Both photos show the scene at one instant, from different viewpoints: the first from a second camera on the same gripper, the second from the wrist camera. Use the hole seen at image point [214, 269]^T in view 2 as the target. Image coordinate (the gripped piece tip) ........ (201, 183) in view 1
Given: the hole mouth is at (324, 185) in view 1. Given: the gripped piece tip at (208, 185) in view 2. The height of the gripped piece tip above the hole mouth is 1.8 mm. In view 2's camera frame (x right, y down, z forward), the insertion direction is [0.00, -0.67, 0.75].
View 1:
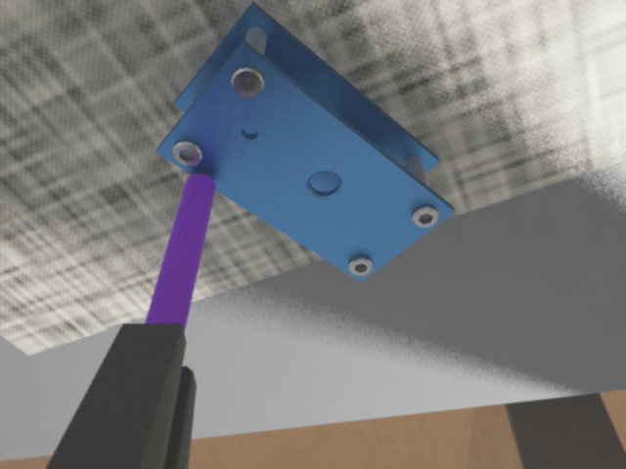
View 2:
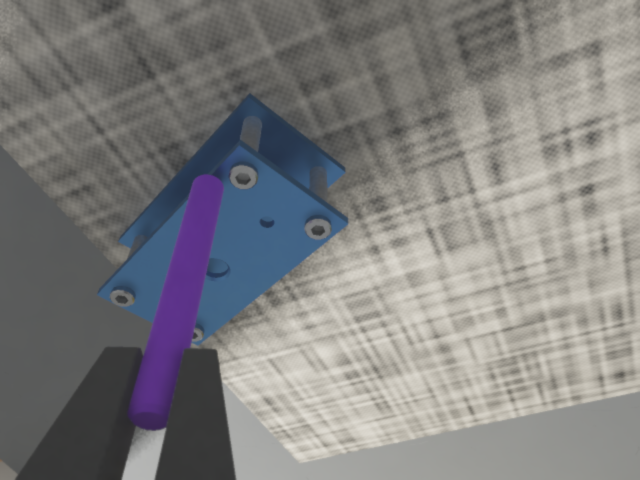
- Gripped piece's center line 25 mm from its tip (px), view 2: (190, 257)
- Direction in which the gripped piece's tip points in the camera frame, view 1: [0.00, -0.67, 0.75]
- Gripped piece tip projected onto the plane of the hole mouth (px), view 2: (209, 180)
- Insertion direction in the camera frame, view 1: [0.00, -0.67, 0.75]
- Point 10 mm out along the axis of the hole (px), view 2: (208, 296)

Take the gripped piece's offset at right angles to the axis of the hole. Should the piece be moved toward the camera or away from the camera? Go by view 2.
away from the camera
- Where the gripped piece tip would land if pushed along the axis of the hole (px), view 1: (202, 179)
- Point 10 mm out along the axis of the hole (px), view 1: (325, 211)
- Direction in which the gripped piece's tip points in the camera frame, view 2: [0.00, -0.67, 0.75]

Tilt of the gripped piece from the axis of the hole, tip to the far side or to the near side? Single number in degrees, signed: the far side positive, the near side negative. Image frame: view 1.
0.0
